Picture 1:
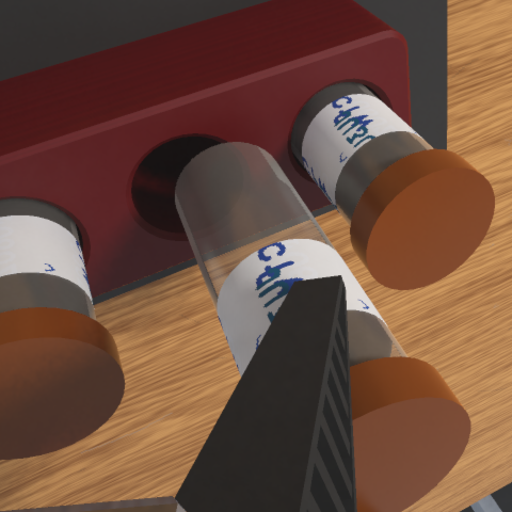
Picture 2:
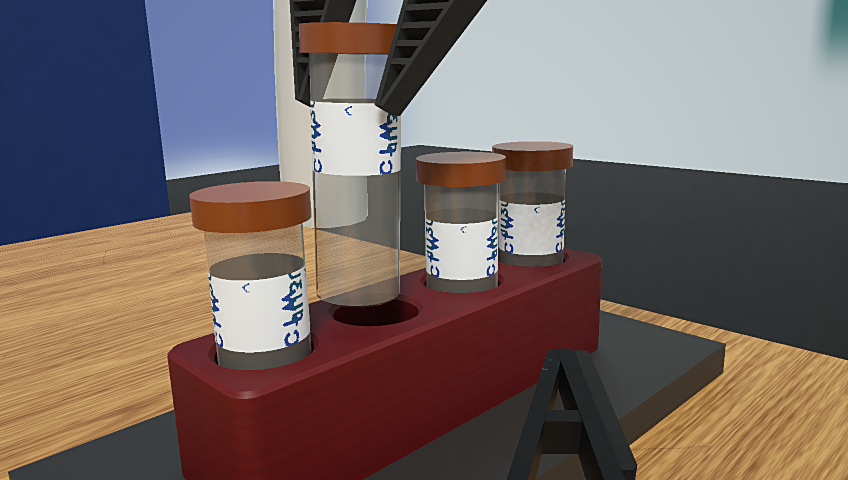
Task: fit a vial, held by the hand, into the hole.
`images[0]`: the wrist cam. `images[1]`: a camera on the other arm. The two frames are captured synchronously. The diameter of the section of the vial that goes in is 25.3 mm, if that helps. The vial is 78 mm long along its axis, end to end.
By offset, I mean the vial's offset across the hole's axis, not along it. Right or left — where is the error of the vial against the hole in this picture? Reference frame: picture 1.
Right
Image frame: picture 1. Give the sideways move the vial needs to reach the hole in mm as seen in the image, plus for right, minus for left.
-7.9 mm
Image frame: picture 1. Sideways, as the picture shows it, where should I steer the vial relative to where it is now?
Further left
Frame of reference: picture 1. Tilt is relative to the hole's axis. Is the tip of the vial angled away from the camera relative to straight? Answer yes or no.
yes
